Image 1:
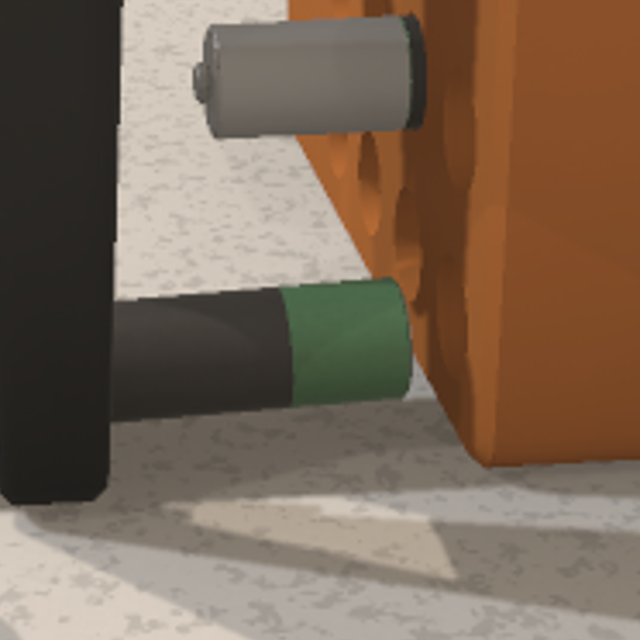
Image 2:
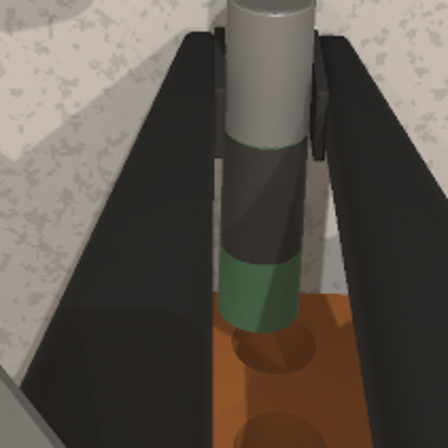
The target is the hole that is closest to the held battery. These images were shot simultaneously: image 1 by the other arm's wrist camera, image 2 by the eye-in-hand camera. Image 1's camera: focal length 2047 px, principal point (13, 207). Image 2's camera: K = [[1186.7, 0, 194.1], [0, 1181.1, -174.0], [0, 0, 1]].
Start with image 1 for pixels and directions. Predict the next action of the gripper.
Shift the held battery 1 mm toward the top of the picture and 2 mm to the far side. Then push it straight in.
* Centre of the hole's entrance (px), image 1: (451, 317)
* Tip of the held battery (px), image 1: (400, 337)
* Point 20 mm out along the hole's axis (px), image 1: (224, 329)
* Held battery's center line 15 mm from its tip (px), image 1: (227, 352)
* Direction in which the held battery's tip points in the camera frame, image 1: [1.00, -0.08, 0.02]
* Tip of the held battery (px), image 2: (258, 307)
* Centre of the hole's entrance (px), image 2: (273, 342)
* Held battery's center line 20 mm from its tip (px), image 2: (264, 171)
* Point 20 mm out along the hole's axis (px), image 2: (280, 212)
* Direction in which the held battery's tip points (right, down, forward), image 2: [-0.02, 0.96, 0.28]
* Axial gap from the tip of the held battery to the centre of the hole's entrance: 5 mm
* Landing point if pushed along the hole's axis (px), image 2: (256, 338)
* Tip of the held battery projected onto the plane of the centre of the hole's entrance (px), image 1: (457, 334)
